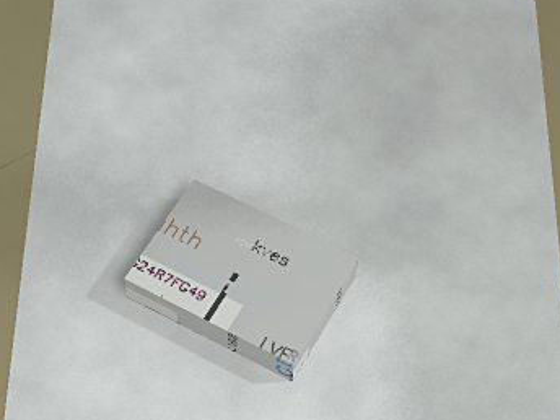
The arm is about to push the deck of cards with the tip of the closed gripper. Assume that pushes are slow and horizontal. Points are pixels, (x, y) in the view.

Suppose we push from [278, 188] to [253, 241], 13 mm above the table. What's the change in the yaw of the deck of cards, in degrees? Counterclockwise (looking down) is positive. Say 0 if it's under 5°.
0

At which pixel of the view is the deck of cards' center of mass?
[241, 278]

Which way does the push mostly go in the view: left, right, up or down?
down
